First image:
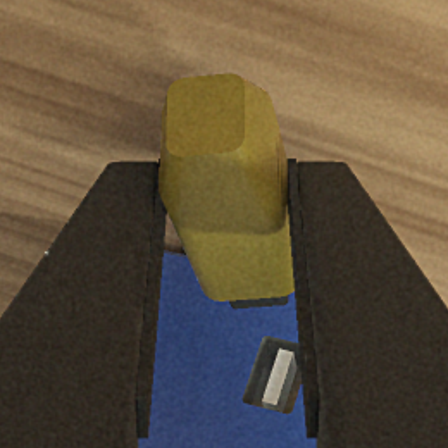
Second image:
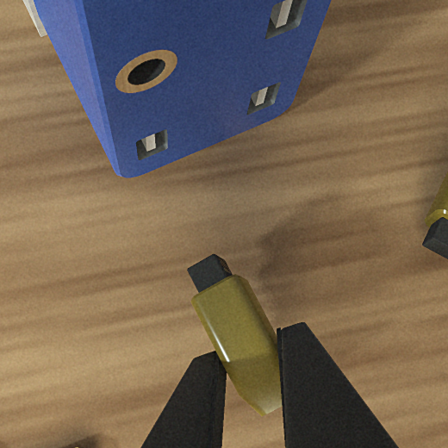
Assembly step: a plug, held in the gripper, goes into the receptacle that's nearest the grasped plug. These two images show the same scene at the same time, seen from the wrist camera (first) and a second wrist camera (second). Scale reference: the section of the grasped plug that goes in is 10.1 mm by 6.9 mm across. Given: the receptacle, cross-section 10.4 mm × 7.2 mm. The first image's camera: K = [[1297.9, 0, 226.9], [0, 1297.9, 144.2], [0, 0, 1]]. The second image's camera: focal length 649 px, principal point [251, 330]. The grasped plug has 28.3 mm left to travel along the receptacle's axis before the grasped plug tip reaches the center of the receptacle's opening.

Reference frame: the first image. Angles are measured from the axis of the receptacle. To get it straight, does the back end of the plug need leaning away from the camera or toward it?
Away from the camera

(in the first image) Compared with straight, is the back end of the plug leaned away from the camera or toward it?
Toward the camera

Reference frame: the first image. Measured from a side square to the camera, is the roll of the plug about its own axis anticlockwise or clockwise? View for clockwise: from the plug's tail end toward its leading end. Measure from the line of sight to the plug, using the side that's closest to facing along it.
clockwise

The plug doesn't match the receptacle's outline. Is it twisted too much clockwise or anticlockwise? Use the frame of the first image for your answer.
anticlockwise

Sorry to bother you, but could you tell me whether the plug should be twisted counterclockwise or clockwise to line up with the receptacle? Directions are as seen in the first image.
Clockwise

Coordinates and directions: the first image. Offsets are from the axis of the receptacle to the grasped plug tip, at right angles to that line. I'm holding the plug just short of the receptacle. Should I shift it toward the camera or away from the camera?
I should shift it toward the camera.

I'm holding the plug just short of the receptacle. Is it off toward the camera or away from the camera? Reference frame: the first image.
It's off away from the camera.

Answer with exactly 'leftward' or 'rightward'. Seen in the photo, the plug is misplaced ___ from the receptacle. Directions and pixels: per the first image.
rightward
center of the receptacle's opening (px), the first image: [277, 374]
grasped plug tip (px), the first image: [259, 269]
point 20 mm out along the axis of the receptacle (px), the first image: [258, 308]
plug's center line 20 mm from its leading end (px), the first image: [230, 187]
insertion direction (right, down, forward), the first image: [0.15, 0.55, 0.82]
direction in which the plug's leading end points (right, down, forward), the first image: [0.17, 0.52, 0.84]
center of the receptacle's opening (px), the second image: [152, 145]
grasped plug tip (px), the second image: [205, 263]
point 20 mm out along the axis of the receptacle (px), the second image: [192, 226]
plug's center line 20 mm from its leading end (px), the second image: [248, 345]
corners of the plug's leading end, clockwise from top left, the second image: [185, 268], [214, 252], [224, 259], [198, 274]
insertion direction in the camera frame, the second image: [-0.44, -0.89, 0.07]
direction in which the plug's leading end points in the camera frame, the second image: [-0.46, -0.88, 0.11]
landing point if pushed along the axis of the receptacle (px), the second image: [149, 149]
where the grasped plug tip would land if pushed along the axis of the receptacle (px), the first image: [285, 367]

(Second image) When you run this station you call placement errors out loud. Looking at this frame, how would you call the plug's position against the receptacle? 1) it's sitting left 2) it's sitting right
1
